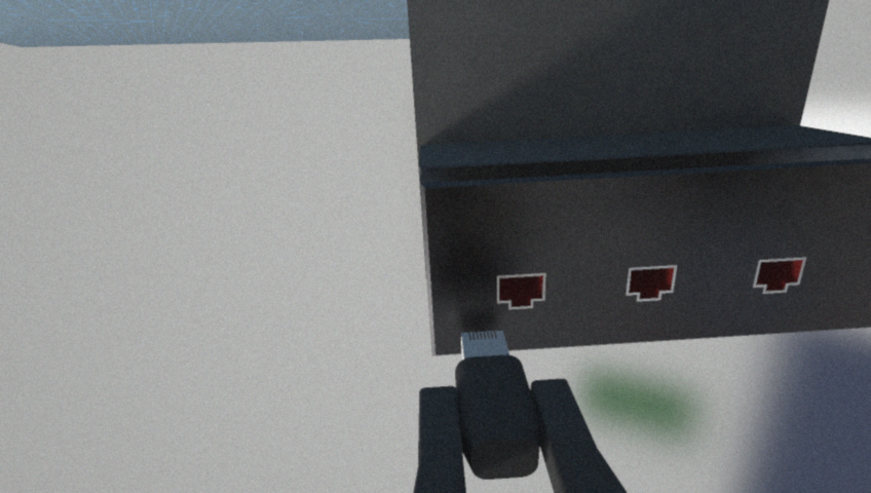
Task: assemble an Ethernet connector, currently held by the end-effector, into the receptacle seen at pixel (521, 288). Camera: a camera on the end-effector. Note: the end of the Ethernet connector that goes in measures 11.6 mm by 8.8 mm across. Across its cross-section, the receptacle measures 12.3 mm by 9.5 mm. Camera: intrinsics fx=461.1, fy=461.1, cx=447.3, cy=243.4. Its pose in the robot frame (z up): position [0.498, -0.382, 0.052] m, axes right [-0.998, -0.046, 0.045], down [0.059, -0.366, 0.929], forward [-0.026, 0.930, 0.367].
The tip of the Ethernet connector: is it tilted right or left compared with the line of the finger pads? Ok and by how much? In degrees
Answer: 0°

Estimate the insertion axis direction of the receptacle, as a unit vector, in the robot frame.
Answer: [0.00, 1.00, 0.00]

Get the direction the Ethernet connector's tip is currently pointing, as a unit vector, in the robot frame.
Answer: [0.00, 1.00, 0.00]

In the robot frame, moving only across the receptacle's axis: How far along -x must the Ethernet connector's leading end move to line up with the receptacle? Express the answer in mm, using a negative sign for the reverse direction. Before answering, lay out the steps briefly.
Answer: Move right ≈ 14.7 mm, along [-0.97, 0.00, -0.25]
Move to the far side ≈ -9.7 mm, along [-0.25, 0.00, 0.97]
x: 14.7 × -0.97 + -9.7 × -0.25 = -11.8 mm
Answer: +11.8

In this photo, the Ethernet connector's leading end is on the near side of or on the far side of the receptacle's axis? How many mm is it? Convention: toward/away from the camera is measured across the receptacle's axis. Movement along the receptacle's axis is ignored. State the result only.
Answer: far side, 9.7 mm

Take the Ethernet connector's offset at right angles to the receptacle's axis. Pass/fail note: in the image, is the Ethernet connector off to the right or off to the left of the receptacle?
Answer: Off to the left

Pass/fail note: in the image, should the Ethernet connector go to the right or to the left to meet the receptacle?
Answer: To the right

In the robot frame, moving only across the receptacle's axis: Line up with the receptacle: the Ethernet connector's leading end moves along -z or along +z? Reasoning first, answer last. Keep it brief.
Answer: Move right ≈ 14.7 mm, along [-0.97, 0.00, -0.25]
Move to the far side ≈ -9.7 mm, along [-0.25, 0.00, 0.97]
z: 14.7 × -0.25 + -9.7 × 0.97 = -13.1 mm
Answer: -z

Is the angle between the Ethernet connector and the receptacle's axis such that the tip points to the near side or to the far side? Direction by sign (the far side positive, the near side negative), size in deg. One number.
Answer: 0

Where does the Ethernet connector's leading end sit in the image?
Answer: [482, 341]

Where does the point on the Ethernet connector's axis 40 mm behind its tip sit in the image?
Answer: [504, 455]

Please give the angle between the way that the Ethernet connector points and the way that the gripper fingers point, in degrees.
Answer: 0°

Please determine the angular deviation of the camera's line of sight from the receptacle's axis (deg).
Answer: 29°

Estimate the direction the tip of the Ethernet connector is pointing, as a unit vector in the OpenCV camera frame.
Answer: [-0.04, -0.37, 0.93]

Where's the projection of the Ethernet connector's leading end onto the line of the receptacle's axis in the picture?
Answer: [524, 297]

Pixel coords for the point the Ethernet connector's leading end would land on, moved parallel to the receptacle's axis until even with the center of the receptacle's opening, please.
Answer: [479, 331]

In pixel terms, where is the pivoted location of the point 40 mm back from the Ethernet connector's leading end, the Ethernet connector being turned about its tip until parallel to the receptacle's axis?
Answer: [505, 454]
